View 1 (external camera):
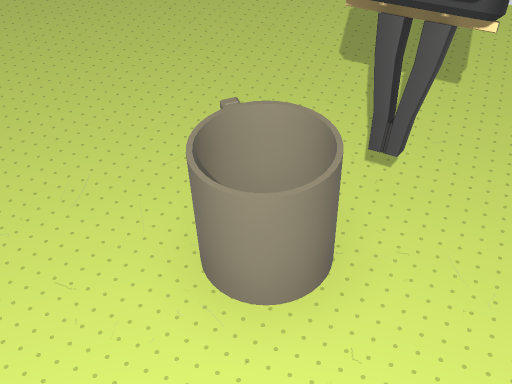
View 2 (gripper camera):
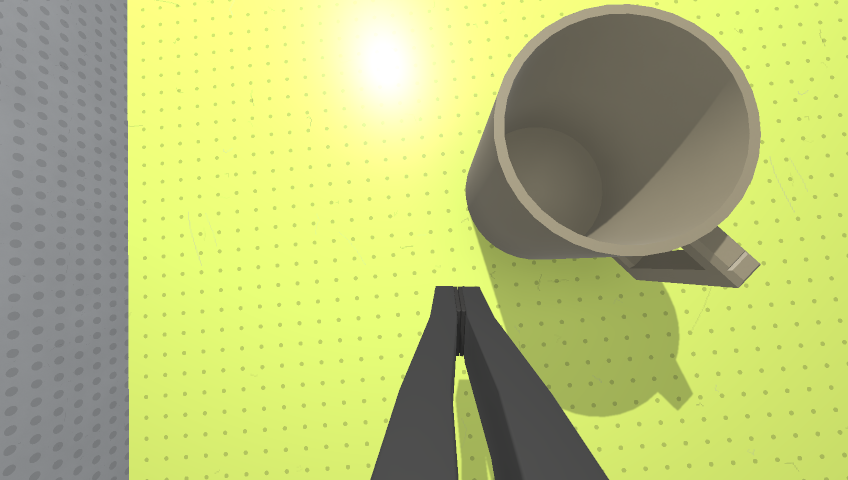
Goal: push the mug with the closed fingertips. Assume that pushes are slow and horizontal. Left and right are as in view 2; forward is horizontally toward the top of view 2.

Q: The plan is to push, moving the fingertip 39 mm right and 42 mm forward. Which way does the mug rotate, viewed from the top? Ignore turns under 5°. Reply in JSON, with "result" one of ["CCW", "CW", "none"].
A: {"result": "none"}
